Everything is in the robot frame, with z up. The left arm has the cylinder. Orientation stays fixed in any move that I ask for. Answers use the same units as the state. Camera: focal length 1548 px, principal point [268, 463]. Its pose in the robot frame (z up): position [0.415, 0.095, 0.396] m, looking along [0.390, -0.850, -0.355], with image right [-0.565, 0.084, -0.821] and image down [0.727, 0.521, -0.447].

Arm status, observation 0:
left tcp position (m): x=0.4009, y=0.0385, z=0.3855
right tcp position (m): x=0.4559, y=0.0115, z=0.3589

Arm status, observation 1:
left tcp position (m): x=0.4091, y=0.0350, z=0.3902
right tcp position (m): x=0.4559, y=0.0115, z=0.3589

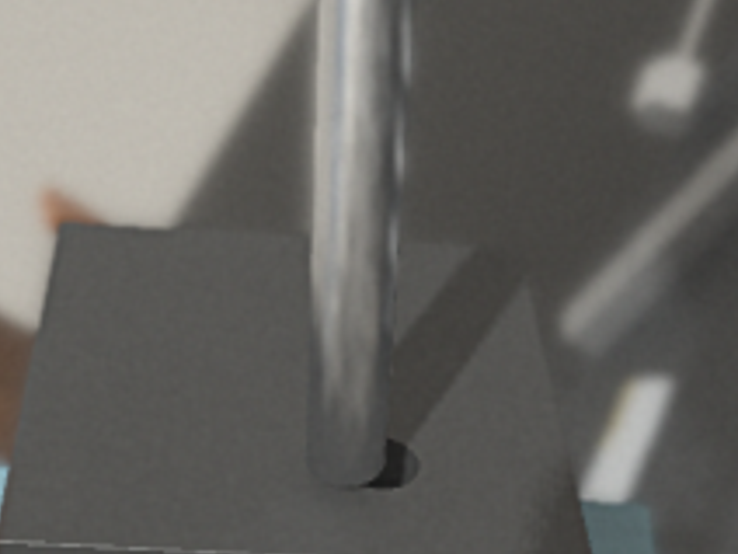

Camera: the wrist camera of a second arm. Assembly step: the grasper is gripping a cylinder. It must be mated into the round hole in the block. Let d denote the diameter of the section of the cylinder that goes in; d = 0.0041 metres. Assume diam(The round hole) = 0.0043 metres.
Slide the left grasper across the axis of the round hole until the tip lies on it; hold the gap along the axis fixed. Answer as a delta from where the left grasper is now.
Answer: x=-0.0011, y=-0.0007, z=-0.0016
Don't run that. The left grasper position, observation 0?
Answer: x=0.4009, y=0.0385, z=0.3855
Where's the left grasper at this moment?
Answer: x=0.4091, y=0.0350, z=0.3902
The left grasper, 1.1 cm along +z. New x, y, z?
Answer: x=0.4091, y=0.0350, z=0.4012
